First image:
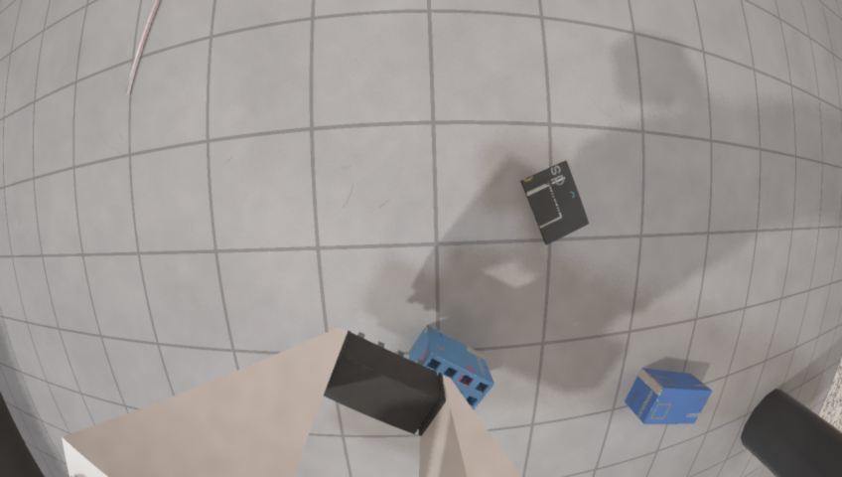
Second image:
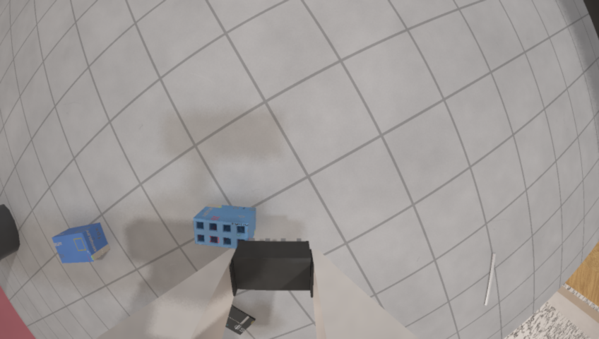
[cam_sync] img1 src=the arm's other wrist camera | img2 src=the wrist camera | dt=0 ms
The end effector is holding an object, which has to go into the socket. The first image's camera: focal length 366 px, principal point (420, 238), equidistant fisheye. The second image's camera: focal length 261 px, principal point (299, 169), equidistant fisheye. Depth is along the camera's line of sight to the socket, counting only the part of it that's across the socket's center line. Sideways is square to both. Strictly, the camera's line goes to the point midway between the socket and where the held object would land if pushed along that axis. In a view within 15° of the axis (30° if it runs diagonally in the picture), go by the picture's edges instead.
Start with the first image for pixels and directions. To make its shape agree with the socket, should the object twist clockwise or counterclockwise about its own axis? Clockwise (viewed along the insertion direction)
Clockwise
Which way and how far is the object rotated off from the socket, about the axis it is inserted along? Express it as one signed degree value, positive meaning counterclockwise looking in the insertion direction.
+4°
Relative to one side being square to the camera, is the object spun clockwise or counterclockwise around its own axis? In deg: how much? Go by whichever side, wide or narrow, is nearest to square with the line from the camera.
Clockwise, 19°
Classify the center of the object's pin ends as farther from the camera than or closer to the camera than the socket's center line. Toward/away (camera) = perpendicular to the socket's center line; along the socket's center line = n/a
Closer
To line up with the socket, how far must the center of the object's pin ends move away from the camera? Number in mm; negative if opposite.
19.1
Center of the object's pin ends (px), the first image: (385, 357)
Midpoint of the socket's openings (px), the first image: (452, 383)
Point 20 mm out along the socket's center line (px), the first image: (458, 412)
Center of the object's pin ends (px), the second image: (275, 247)
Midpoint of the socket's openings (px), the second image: (220, 234)
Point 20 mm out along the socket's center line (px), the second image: (209, 250)
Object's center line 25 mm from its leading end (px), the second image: (272, 272)
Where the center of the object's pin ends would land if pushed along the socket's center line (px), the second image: (276, 241)
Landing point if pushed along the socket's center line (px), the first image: (386, 348)
